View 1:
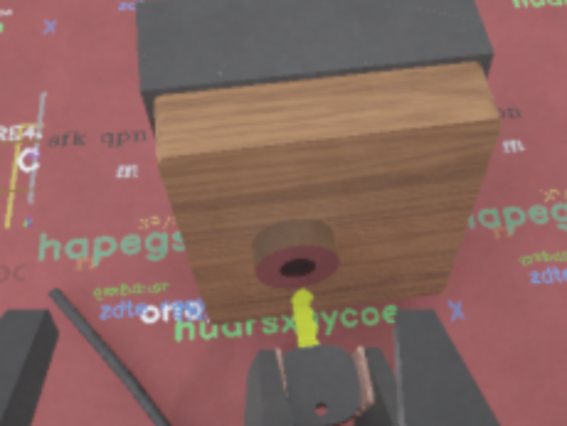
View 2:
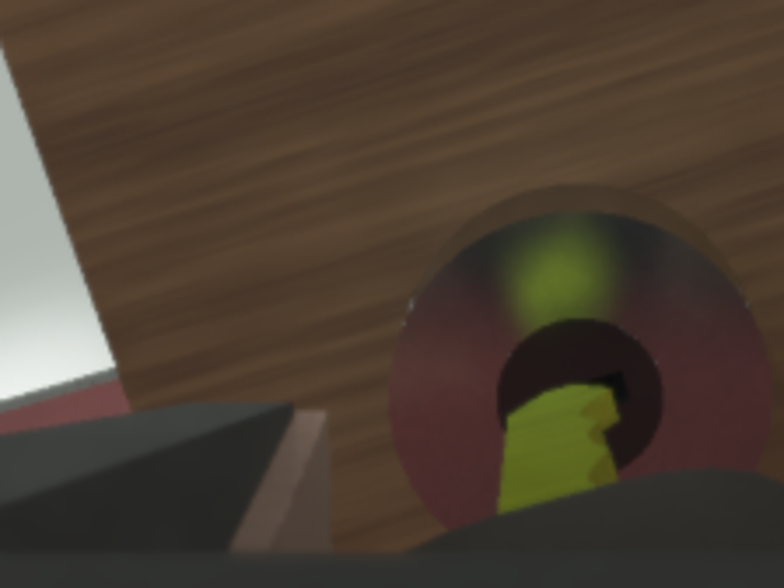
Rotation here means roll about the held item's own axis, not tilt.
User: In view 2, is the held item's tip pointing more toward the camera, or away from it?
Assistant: away
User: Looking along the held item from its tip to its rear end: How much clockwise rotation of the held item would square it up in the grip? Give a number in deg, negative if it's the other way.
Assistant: -16
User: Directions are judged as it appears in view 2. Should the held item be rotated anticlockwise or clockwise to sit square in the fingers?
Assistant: clockwise
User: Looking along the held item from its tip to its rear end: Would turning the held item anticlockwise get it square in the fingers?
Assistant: yes
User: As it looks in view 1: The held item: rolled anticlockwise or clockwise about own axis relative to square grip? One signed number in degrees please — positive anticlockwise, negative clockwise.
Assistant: 16
